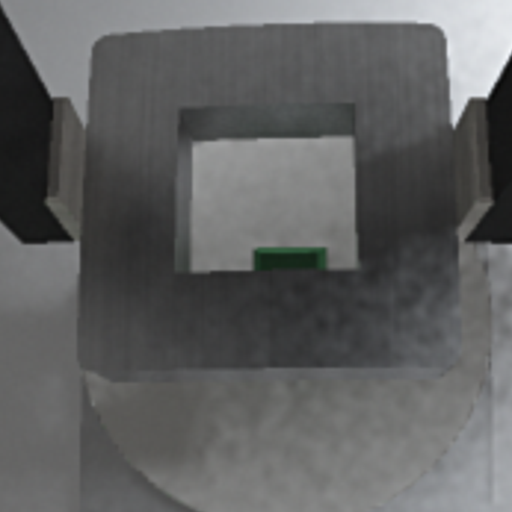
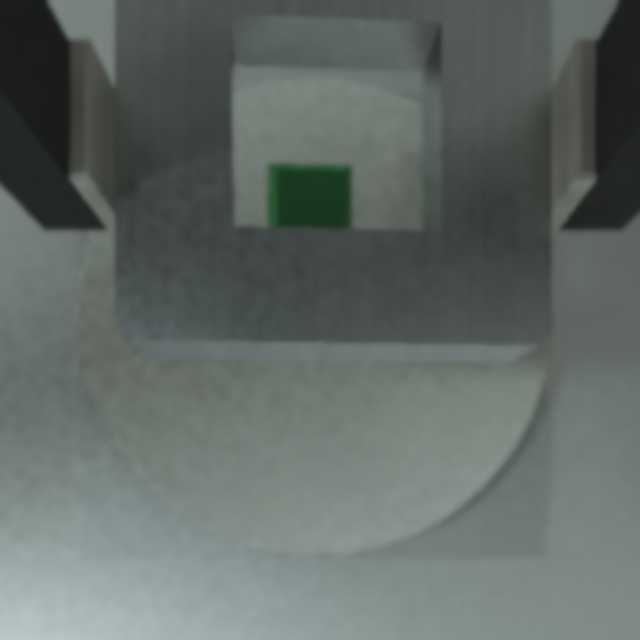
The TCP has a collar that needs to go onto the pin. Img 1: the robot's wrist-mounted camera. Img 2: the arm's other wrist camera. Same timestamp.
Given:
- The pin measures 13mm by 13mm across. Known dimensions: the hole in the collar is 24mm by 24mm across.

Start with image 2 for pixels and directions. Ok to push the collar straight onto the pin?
Yes. It's lined up and straight, so push it straight on.
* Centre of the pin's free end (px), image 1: (289, 280)
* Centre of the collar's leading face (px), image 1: (272, 212)
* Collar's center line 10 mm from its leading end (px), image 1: (267, 190)
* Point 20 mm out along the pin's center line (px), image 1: (282, 249)
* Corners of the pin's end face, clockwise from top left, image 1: (260, 253), (318, 252), (319, 308), (260, 308)
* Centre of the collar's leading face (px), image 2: (329, 163)
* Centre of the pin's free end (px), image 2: (310, 202)
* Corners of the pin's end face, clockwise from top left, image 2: (277, 169), (343, 170), (343, 236), (277, 235)
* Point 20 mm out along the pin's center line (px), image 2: (318, 154)
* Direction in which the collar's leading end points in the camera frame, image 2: [-0.07, 0.00, 1.00]
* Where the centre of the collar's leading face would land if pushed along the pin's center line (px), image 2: (316, 227)
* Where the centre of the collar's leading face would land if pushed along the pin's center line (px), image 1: (283, 259)

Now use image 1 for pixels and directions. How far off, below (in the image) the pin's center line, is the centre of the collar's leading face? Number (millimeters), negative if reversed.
-3.8
